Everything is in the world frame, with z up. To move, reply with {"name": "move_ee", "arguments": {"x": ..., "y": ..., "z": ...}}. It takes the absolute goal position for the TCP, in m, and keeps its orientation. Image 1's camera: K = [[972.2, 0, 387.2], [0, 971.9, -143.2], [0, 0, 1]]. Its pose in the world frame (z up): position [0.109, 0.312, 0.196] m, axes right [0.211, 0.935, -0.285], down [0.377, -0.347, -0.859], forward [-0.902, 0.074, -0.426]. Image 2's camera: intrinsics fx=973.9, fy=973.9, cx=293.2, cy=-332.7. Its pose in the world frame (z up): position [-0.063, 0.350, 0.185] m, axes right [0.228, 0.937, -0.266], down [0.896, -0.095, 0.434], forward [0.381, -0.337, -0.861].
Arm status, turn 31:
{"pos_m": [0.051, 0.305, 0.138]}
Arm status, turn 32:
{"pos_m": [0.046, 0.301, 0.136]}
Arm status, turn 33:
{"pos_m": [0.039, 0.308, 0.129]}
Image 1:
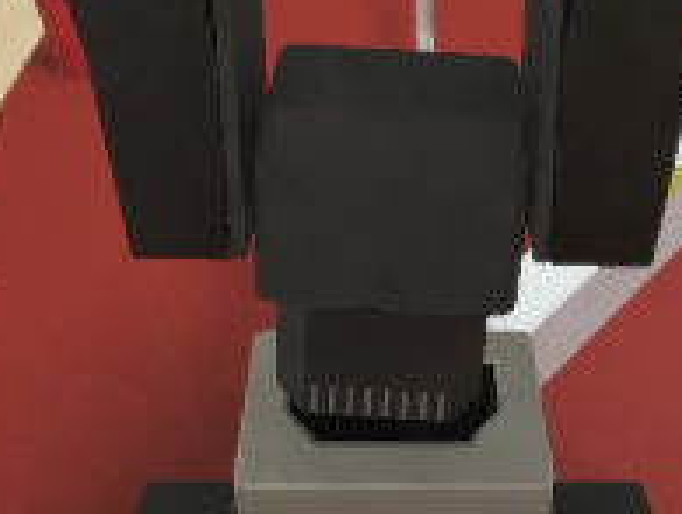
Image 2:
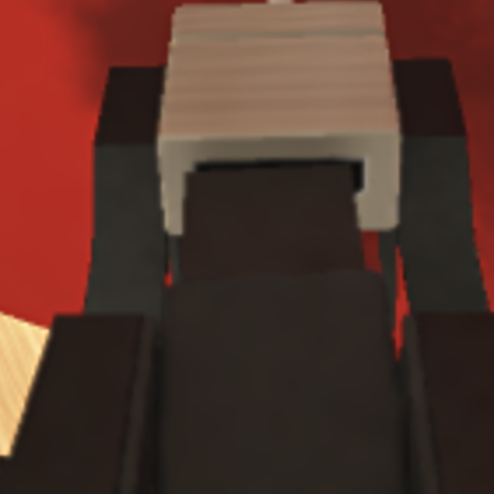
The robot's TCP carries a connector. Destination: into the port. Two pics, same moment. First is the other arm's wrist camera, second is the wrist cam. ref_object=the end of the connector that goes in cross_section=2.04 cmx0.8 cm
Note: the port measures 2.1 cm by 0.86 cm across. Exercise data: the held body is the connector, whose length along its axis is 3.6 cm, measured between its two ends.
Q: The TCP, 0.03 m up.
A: {"name": "move_ee", "arguments": {"x": 0.039, "y": 0.308, "z": 0.159}}
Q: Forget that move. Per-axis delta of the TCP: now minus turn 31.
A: [-0.012, 0.003, -0.009]
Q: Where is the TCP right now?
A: [0.039, 0.308, 0.129]
